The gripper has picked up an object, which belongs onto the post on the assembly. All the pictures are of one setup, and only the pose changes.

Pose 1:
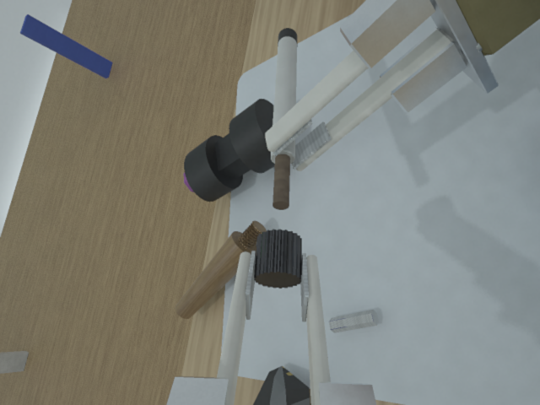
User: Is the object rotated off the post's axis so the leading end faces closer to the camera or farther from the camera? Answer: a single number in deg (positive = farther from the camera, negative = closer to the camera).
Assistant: 0

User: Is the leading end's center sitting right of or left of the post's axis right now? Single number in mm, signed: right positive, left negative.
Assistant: 0.0

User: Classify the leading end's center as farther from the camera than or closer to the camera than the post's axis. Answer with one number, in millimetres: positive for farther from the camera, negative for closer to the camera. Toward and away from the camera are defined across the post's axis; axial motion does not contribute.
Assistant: 0.0

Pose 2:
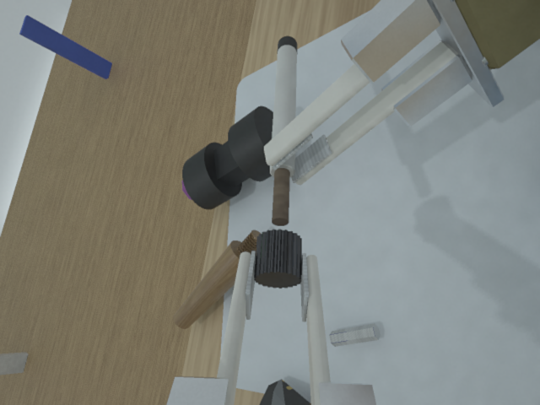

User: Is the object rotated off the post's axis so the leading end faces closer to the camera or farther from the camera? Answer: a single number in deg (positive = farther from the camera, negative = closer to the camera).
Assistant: 0

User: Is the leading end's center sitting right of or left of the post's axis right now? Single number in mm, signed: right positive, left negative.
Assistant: 0.0

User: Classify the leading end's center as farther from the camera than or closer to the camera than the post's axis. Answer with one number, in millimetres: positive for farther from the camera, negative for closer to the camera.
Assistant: 0.0

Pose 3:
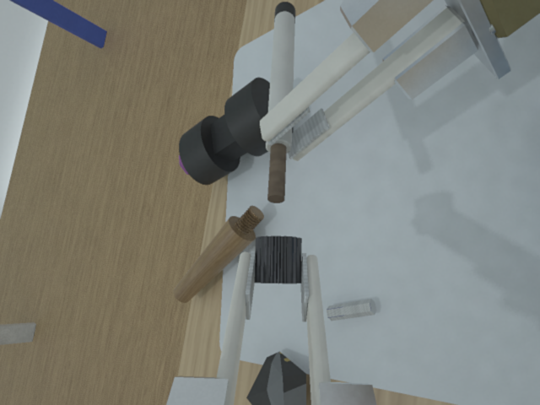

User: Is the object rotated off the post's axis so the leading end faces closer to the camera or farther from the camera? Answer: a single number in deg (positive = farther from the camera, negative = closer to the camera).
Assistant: -16

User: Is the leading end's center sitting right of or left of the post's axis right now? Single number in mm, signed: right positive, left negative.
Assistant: 2.0

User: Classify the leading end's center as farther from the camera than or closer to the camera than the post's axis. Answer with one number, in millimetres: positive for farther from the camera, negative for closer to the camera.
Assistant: 2.6

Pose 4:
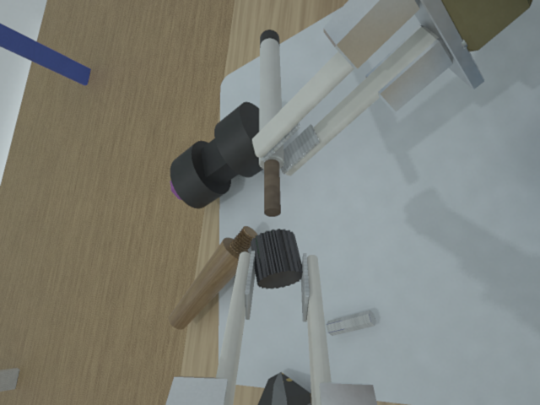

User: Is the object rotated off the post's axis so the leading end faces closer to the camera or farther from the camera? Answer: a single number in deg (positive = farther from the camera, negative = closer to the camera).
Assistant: 0

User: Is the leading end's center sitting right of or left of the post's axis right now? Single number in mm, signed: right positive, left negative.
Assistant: -0.1

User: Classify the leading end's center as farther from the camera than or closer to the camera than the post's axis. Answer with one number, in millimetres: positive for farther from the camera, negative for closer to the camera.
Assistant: 1.4

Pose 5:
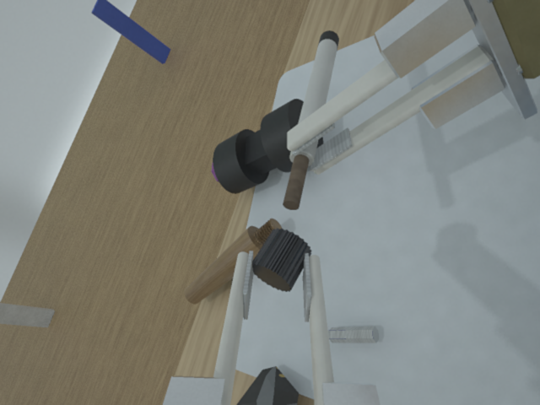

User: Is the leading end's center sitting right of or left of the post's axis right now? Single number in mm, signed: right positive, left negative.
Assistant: 4.0

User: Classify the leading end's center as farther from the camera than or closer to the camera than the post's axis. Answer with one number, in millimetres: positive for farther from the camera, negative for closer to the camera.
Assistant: 0.7

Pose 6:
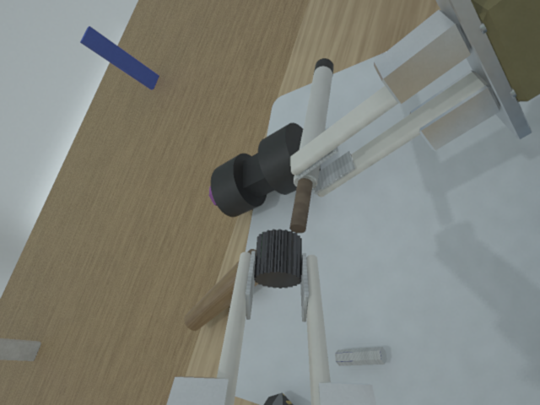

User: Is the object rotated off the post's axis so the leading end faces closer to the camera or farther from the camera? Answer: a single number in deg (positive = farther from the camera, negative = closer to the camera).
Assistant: -3

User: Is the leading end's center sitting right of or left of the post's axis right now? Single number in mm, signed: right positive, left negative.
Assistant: -7.5

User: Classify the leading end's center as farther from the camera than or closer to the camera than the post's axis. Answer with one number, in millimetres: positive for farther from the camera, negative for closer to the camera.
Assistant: -5.2

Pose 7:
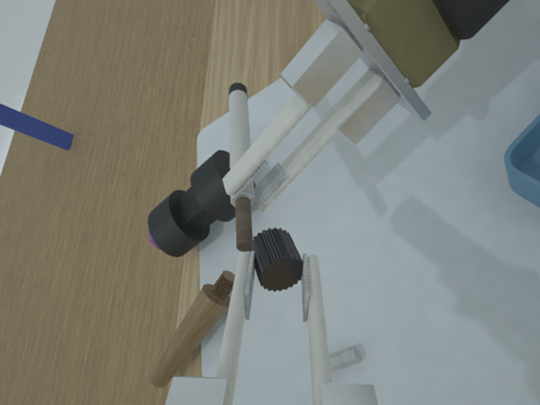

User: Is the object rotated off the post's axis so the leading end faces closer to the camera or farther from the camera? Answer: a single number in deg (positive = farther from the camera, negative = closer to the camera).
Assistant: 12

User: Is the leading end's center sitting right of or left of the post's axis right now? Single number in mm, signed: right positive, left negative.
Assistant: 12.0

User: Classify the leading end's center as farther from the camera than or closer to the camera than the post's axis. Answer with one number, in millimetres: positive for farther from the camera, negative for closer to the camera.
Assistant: -5.0

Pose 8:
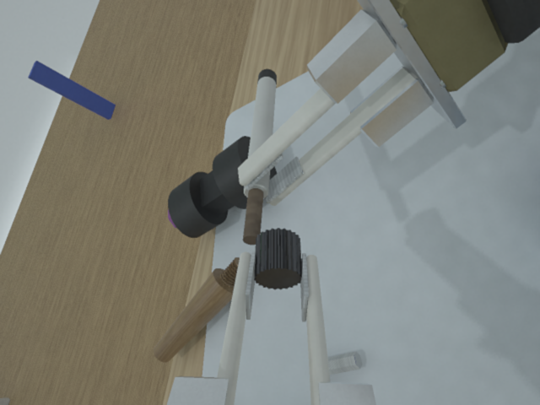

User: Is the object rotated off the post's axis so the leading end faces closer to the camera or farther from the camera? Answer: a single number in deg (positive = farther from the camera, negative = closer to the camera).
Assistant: 0

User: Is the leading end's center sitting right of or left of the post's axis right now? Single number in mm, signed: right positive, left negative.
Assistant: 12.4

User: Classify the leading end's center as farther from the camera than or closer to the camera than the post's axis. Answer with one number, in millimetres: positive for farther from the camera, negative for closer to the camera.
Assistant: -3.8
